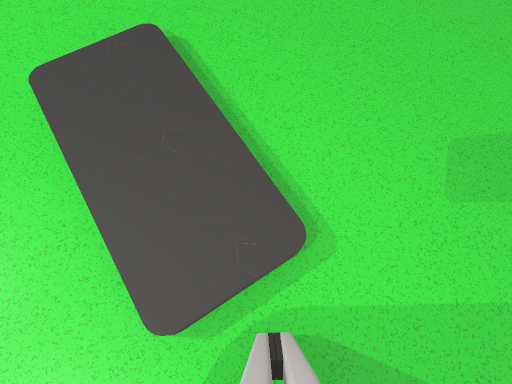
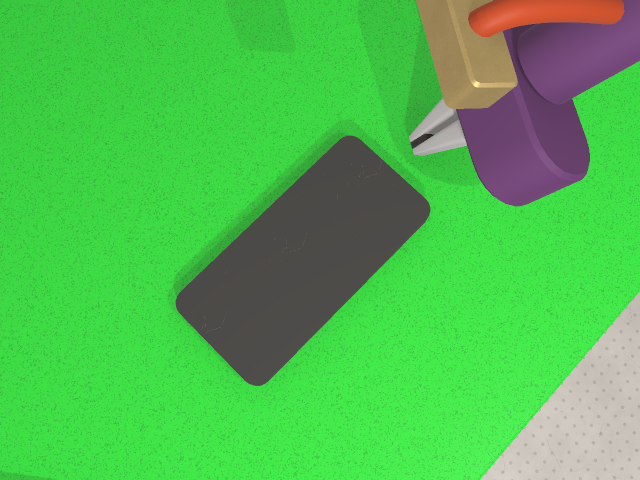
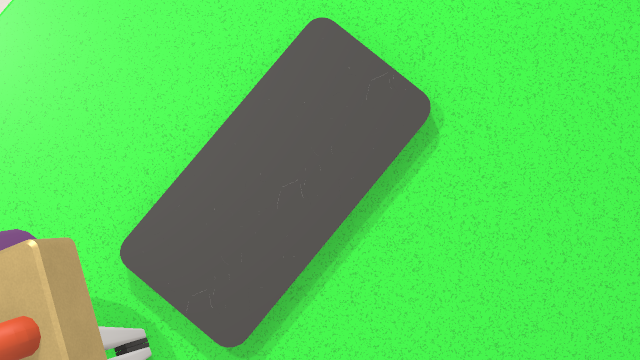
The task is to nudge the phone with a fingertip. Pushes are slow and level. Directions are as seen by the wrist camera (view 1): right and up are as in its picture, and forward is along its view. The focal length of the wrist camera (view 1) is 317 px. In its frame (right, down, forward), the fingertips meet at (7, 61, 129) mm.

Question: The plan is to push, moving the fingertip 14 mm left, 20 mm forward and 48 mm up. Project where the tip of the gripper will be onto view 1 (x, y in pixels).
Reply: (241, 220)

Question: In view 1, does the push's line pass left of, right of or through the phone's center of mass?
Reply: Right of it

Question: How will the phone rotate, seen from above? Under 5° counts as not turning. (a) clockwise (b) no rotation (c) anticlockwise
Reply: c
